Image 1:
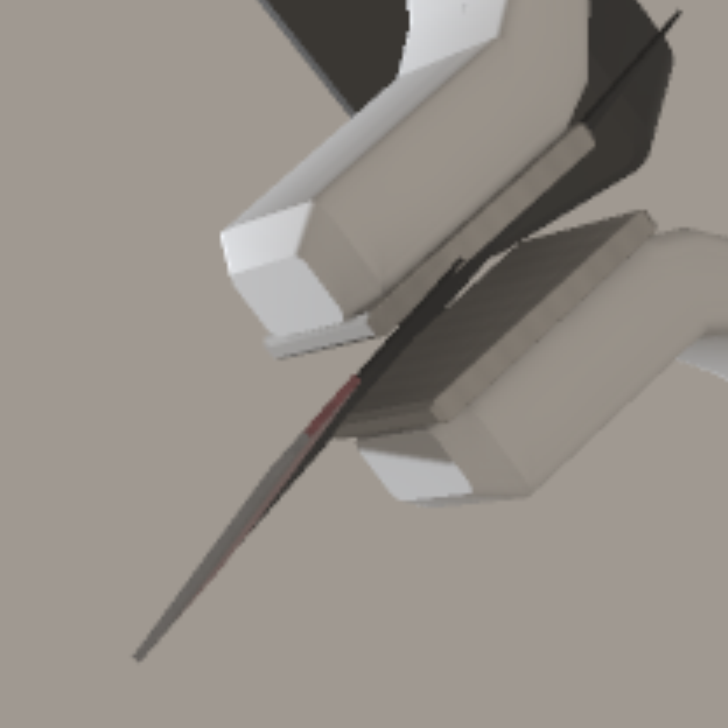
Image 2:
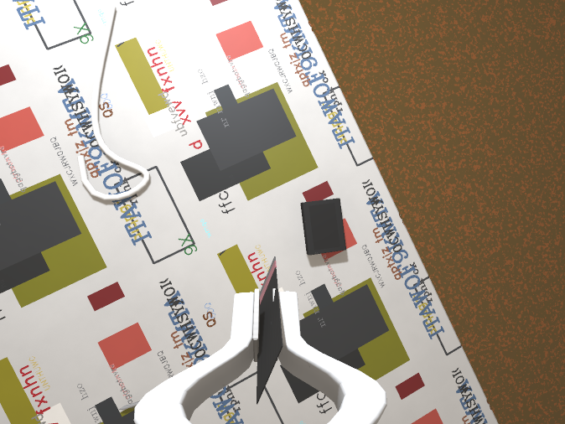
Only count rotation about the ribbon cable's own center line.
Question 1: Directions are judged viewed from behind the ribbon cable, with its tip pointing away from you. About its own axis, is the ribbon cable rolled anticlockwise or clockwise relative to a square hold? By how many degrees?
20 deg clockwise
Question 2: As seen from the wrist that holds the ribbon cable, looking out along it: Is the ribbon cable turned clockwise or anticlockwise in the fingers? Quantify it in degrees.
20 deg clockwise
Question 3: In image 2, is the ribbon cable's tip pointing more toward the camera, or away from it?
away
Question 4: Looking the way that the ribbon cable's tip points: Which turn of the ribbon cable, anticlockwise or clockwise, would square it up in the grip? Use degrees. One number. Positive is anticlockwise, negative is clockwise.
20
